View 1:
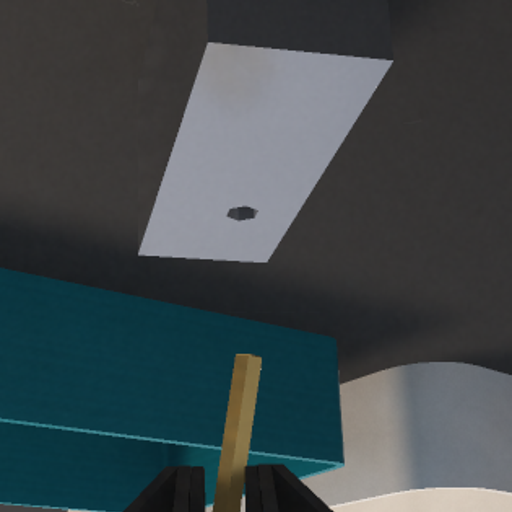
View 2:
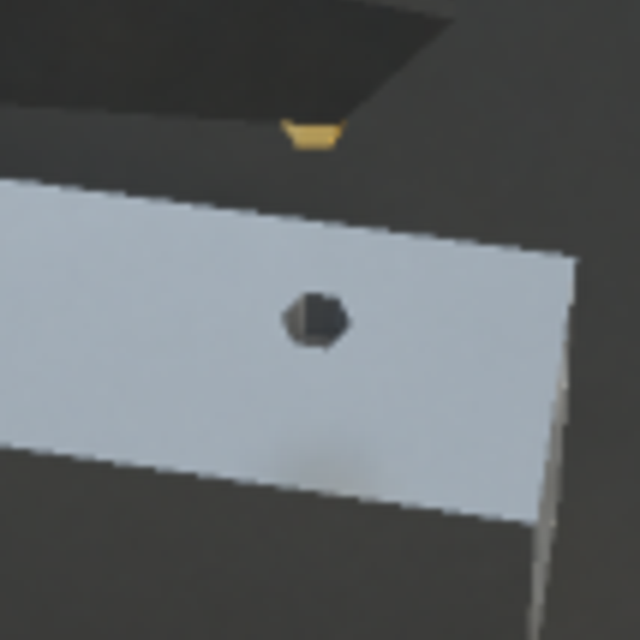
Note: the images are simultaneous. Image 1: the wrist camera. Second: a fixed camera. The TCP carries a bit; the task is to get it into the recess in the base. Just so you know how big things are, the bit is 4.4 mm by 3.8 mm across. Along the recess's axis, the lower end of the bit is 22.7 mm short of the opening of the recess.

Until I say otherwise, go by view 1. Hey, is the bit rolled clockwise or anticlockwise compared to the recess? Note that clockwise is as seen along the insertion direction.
anticlockwise
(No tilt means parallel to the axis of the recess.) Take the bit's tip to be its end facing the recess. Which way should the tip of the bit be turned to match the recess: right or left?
Left
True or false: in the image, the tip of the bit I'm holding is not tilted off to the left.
True
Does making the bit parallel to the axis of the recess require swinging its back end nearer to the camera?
yes
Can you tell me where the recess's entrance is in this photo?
(242, 213)
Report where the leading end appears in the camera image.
(248, 356)
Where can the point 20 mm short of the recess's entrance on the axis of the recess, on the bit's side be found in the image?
(246, 338)
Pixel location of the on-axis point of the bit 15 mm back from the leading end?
(233, 460)
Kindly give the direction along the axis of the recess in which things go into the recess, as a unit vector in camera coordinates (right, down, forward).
[-0.02, -0.94, 0.33]
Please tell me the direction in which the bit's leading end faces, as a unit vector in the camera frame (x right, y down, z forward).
[0.15, -0.96, 0.22]
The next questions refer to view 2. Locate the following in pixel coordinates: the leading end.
(313, 122)
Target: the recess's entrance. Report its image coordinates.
(315, 320)
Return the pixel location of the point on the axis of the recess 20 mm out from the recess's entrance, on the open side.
(312, 149)
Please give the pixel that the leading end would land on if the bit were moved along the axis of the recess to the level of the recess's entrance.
(317, 317)
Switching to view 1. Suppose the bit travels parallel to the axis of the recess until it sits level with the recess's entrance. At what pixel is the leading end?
(243, 213)
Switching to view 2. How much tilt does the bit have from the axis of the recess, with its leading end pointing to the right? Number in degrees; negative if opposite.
-6.5
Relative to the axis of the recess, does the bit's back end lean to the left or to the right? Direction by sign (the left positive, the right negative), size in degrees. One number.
-6.5
